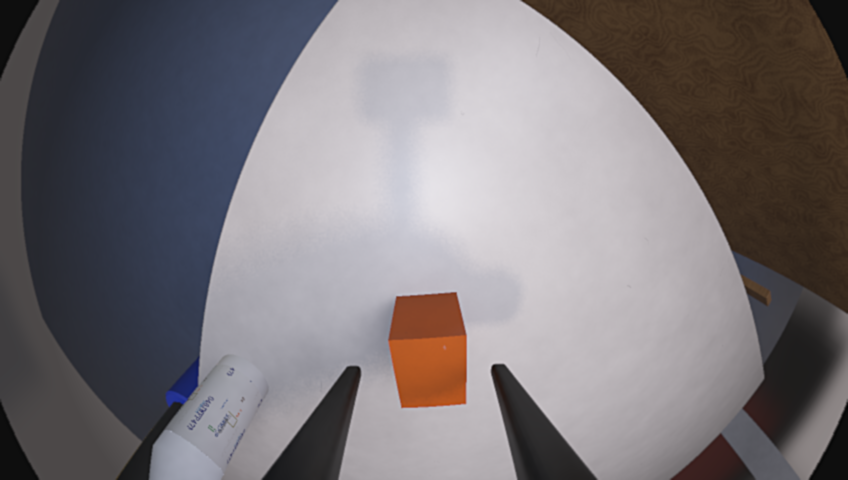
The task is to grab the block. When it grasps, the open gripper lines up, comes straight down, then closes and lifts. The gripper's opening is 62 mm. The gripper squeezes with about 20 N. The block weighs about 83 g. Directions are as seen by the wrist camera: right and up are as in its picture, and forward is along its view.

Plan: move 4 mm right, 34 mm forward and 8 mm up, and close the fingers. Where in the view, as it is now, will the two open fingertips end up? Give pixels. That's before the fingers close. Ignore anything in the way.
[379, 333] and [485, 331]

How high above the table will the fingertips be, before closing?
22 mm

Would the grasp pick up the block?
Yes.
